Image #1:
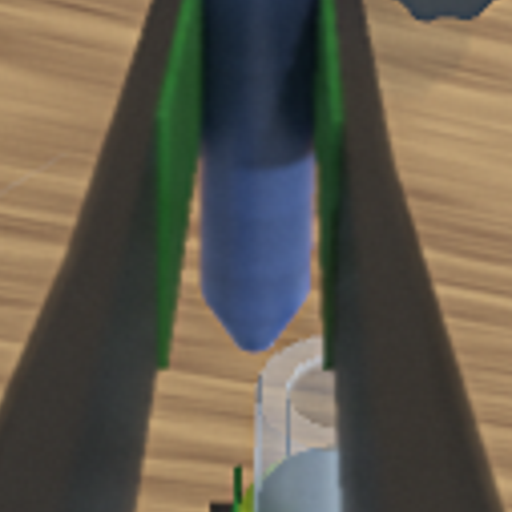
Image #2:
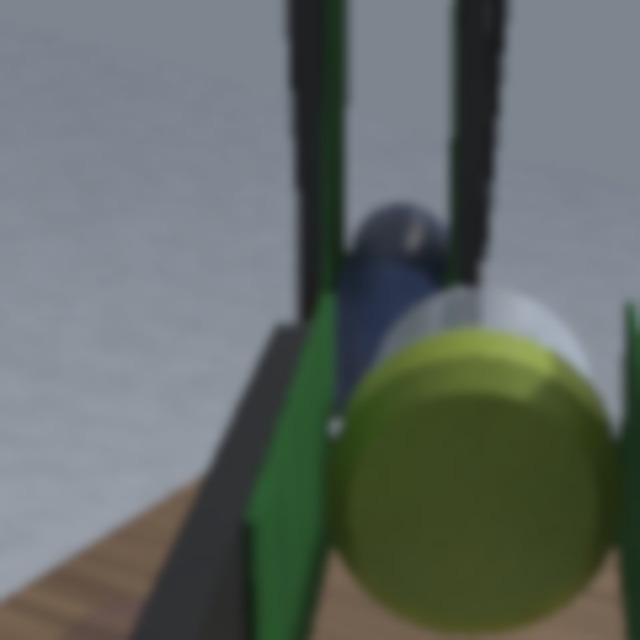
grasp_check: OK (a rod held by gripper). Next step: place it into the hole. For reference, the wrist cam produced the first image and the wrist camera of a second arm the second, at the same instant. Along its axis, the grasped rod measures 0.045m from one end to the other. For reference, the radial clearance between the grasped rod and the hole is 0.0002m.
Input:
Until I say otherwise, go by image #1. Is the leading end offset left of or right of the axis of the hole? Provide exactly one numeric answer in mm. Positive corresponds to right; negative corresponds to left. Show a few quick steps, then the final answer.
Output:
Leading end at (254, 338), hole at (343, 390)
Gap along the axis ≈ 4.3 mm
Pushed straight in, it lands at (253, 374)
Its miss has a component of 90.0 px left
Scale that way ≈ 10.36 px/mm
Offset = 90.0 / 10.36 = 8.7 mm
Answer: -8.7
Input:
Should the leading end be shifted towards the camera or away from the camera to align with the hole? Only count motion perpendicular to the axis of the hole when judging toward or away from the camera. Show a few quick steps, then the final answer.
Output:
Image #1: leading end at (254, 338), hole at (343, 390)
Image #2: leading end at (370, 400), hole at (480, 393)
Let g be the gap along the axis, d the offset away from image #1's camera, and s the offset to the right in image #1
s ≈ -8.7 mm
In image #1 it looks 4.4 mm out along the axis: 0.76 g + 0.65 d + 0.02 s = 4.4
In image #2 it looks -1.0 mm out along the axis: 0.31 g - 0.95 d + 0.05 s = -1.0
Solving: g = 4.3 mm, d = 2.0 mm
Answer: Towards
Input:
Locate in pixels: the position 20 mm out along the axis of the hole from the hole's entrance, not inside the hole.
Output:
(351, 215)
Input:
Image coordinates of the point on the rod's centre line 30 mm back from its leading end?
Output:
(259, 64)
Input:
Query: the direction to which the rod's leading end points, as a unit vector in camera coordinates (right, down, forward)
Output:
[-0.05, 0.91, 0.41]
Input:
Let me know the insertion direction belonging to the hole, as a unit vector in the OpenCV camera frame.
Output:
[-0.05, 0.91, 0.41]
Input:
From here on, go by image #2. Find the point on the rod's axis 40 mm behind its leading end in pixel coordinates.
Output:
(399, 267)
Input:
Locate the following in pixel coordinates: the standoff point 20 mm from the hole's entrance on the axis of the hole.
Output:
(484, 320)
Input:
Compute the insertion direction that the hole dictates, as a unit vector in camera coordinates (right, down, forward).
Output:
[0.06, 0.30, -0.95]
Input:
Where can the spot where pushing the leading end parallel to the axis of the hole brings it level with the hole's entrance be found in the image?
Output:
(366, 418)
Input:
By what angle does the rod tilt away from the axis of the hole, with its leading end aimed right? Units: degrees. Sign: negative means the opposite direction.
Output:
0
